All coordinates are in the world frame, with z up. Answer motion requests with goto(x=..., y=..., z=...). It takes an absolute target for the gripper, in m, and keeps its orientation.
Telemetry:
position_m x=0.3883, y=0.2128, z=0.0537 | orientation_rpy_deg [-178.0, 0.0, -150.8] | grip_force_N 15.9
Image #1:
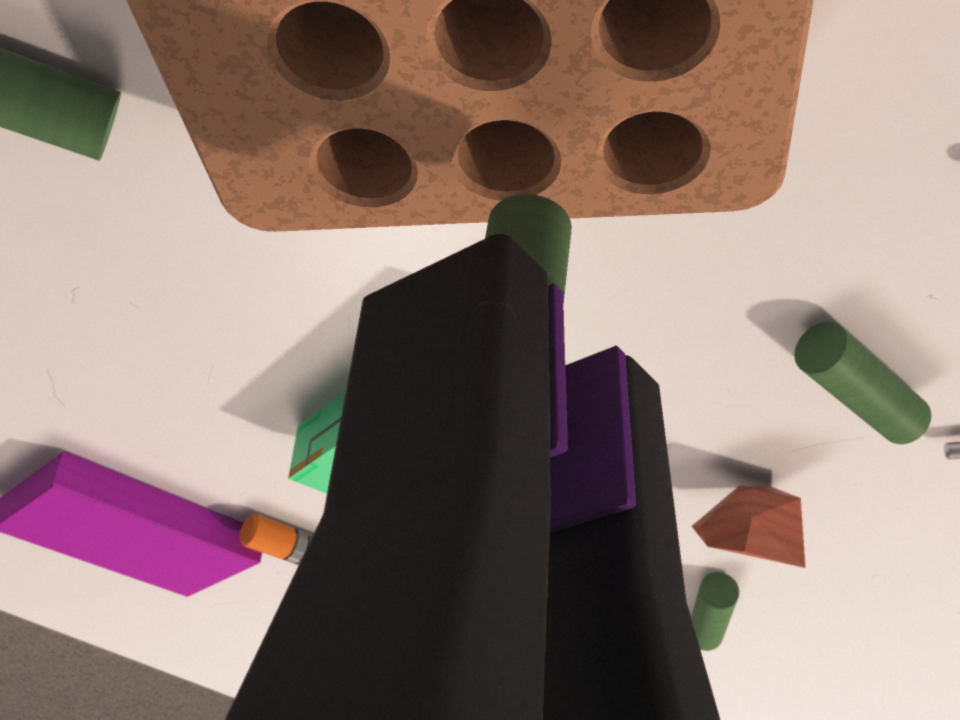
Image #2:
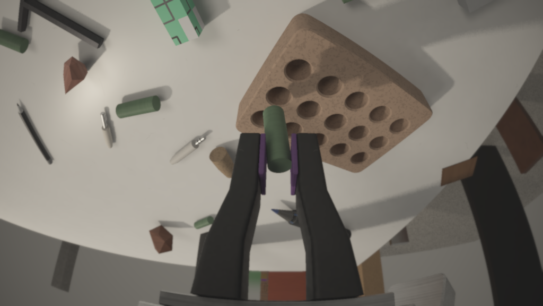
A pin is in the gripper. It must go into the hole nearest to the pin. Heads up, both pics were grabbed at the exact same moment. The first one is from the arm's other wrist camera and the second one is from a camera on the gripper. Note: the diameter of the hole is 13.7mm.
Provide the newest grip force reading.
15.9 N

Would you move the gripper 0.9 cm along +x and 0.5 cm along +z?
goto(x=0.3973, y=0.2128, z=0.0587)
